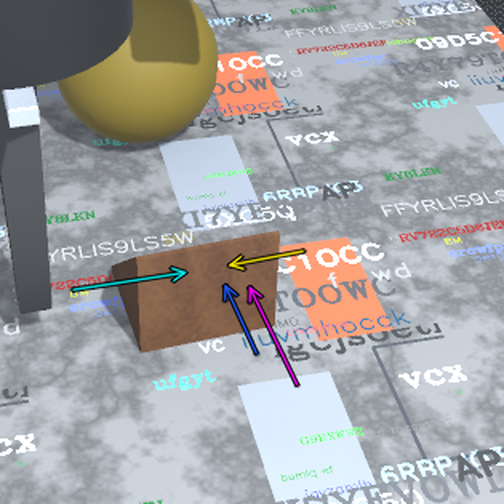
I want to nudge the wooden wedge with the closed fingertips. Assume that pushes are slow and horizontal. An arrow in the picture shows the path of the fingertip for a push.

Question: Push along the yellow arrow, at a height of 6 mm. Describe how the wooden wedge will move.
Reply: It slides, and turns counterclockwise by about 10° (seen from above).
